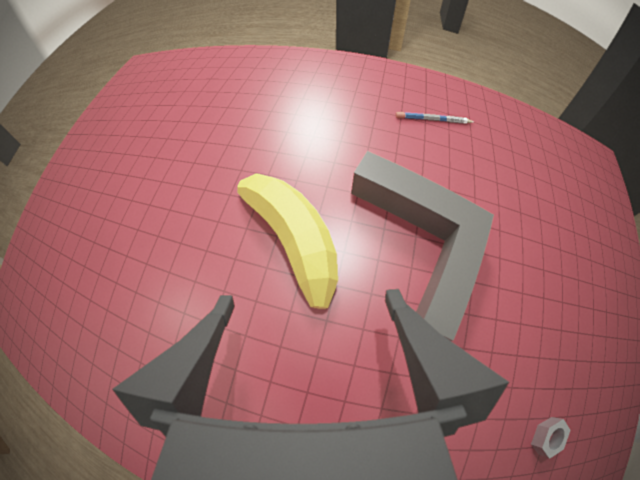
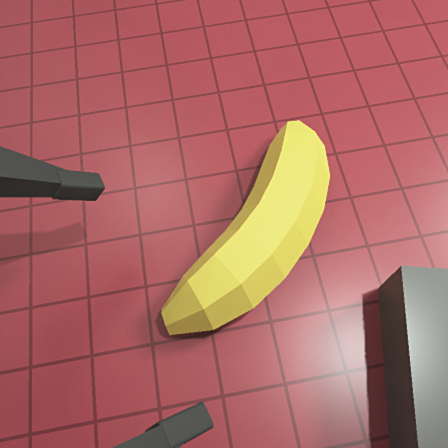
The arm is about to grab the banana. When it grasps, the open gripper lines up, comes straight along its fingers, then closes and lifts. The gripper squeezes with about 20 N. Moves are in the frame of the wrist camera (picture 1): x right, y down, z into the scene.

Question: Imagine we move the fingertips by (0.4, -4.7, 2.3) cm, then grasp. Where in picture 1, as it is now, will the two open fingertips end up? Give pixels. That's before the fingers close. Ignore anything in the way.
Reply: (247, 227) and (383, 221)

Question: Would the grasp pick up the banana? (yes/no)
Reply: no
